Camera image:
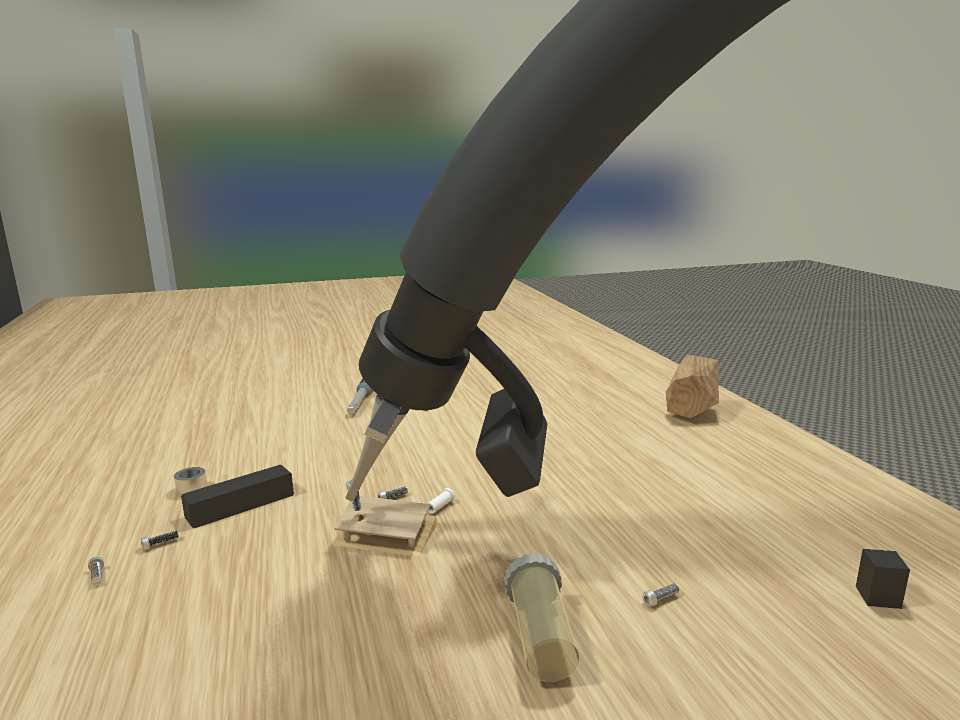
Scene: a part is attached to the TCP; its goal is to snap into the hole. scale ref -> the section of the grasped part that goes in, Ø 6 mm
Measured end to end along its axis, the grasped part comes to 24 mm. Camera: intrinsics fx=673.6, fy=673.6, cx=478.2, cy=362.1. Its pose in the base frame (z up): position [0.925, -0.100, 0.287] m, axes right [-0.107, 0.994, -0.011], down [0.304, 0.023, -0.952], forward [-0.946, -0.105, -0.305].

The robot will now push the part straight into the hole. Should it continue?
Yes. It's lined up and straight, so slide it straight in.

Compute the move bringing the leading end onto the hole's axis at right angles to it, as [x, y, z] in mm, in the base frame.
[0.2, 0.2, 0.0]

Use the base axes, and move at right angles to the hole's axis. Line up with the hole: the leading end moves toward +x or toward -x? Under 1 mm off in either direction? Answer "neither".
neither

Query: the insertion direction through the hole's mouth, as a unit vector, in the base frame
[-0.19, 0.02, -0.98]

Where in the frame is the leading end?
(357, 508)

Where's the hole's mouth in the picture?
(359, 516)

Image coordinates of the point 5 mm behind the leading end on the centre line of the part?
(356, 503)

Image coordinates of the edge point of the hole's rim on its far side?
(358, 513)

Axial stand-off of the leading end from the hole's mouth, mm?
7 mm

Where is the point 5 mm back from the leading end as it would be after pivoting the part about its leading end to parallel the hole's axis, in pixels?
(356, 503)

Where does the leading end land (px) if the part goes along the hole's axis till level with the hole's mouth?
(358, 516)
